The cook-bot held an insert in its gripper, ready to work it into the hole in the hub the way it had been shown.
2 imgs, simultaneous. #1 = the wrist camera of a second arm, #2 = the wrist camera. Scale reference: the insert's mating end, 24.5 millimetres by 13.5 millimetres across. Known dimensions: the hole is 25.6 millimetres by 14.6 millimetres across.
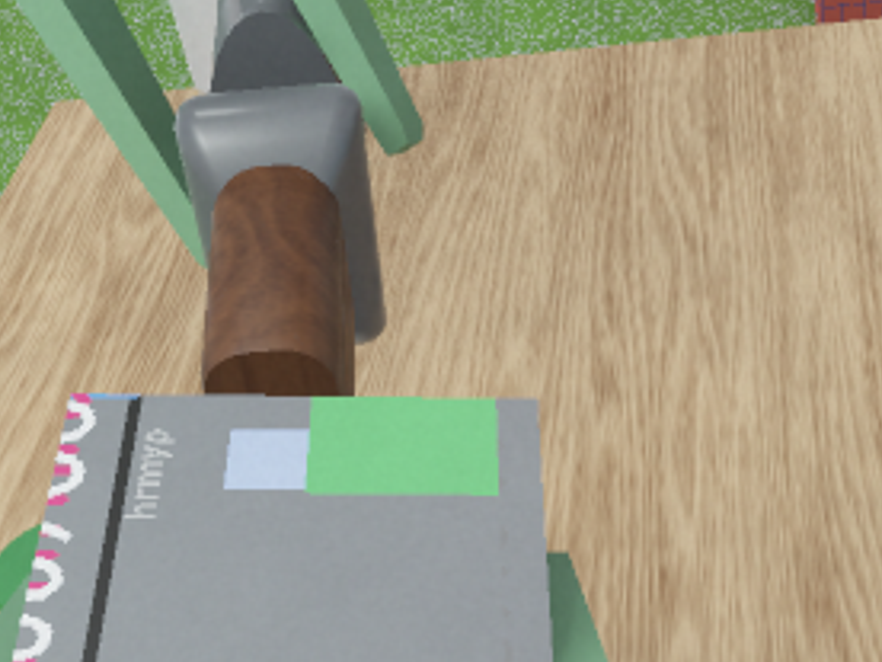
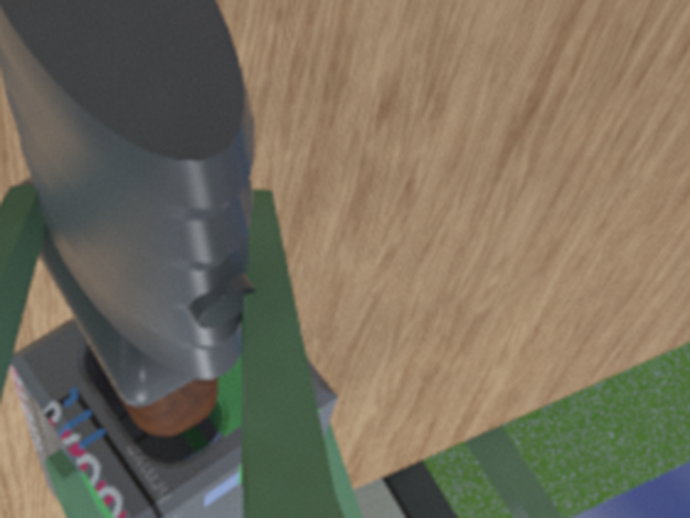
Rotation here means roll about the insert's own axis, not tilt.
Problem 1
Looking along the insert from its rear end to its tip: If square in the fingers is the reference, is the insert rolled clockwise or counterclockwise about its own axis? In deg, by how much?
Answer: Counterclockwise, 32.0°
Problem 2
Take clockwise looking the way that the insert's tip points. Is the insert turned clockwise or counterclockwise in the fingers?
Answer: Counterclockwise
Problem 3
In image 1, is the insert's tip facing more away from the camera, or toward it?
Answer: Toward
